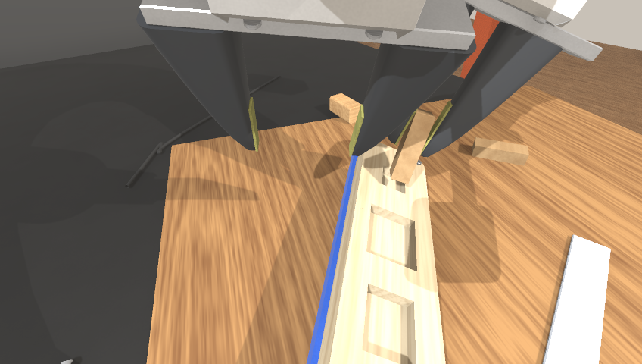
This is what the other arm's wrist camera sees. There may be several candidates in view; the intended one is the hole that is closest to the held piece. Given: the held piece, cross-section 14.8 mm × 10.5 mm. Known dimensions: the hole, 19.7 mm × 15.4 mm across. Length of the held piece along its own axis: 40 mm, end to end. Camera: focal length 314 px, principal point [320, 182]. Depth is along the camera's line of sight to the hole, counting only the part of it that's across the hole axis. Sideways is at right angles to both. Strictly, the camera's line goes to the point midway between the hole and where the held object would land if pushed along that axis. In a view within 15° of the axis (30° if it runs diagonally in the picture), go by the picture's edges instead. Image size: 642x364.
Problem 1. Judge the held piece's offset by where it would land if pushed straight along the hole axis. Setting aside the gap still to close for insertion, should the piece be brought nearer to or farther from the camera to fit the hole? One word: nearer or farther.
farther

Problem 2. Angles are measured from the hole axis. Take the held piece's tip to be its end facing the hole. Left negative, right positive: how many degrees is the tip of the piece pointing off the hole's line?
12°

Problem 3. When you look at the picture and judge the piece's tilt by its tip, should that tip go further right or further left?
The tip should go further left.

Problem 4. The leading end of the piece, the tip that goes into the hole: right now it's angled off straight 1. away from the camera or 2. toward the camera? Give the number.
2

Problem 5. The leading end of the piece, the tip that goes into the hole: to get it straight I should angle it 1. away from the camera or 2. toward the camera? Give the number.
1
